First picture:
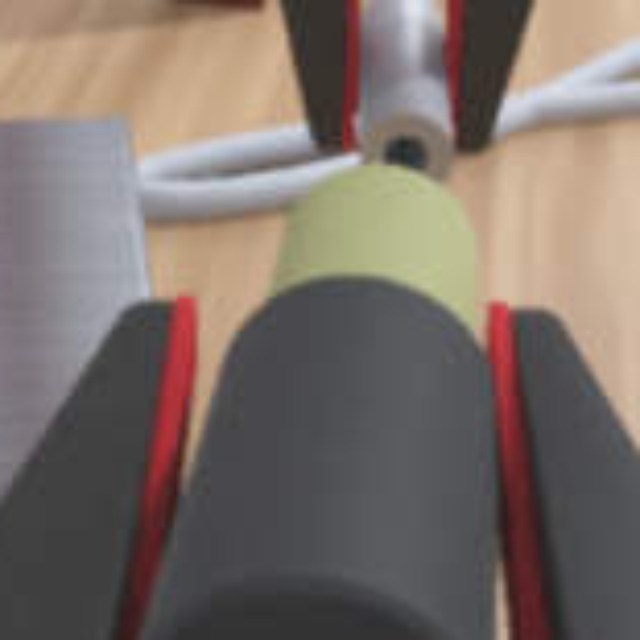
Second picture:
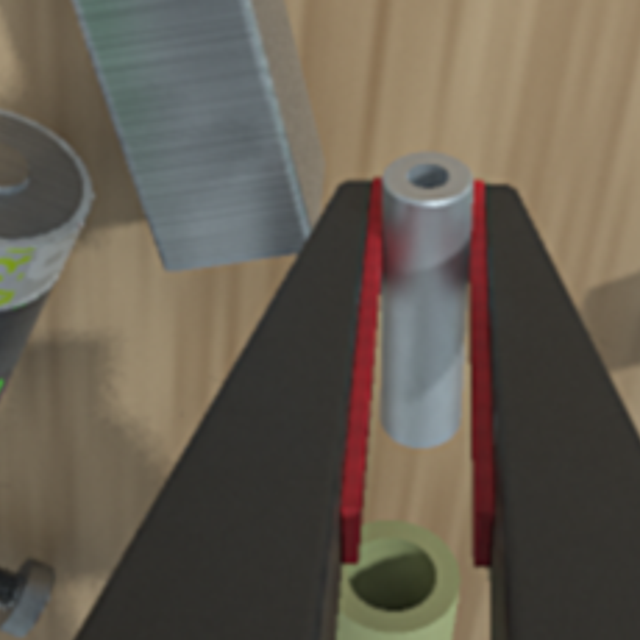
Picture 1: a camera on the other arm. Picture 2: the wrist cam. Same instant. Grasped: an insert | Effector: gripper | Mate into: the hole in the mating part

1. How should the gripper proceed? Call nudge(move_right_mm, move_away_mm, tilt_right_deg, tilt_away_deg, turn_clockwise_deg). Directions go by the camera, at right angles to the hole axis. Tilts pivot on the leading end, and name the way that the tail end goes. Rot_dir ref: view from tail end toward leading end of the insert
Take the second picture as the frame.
nudge(-0.9, -0.8, 4, 4, 0)
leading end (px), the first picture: (406, 156)
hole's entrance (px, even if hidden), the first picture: (378, 254)
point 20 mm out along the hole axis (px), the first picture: (395, 143)
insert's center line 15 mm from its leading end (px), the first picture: (402, 79)
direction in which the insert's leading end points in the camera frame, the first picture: [-0.01, 0.35, -0.94]
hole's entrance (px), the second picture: (392, 573)
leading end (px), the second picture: (420, 416)
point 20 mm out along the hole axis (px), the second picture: (411, 415)
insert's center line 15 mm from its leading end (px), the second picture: (424, 289)
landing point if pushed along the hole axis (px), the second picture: (402, 568)
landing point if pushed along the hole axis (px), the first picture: (391, 266)
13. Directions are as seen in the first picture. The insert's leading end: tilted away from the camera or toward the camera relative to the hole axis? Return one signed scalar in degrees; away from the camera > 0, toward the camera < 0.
3
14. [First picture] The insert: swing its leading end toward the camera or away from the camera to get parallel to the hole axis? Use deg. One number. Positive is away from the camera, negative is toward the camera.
-3
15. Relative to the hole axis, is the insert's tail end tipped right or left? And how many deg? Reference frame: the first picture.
4° left
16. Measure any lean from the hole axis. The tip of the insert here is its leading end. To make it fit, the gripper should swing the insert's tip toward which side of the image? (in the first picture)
Left
